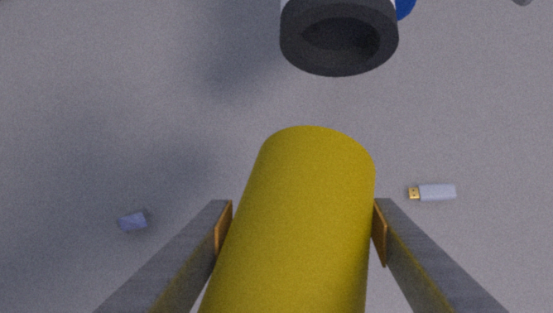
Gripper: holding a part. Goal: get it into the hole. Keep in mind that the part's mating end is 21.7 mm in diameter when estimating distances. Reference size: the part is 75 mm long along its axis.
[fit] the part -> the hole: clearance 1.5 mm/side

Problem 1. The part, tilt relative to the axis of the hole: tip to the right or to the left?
right
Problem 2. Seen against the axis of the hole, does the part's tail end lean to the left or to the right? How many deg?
left, 9 deg
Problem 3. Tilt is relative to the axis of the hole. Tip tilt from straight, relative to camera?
22° away from the camera.
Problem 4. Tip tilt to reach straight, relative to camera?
22° toward the camera.
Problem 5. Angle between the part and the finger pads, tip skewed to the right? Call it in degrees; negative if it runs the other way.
11
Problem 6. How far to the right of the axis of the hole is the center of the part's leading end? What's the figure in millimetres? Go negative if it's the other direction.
-6.5
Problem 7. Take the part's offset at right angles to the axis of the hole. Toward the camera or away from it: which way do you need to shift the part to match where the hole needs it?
Toward
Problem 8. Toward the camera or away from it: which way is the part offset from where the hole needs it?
Away
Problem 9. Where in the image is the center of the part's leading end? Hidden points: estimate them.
[320, 151]
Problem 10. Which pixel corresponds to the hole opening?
[339, 44]
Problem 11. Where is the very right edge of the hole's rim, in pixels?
[380, 43]
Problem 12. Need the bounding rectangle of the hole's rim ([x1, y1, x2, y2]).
[298, 17, 380, 68]
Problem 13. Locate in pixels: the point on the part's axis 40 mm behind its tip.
[289, 286]
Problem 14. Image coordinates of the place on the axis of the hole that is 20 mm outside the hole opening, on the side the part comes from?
[341, 103]
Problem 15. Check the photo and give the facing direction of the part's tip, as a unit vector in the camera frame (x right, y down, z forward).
[0.14, -0.64, 0.75]
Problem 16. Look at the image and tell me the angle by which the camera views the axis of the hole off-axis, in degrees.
53 deg
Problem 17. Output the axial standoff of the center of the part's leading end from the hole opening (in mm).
30.7 mm
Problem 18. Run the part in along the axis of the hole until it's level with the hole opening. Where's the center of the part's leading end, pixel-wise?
[318, 61]
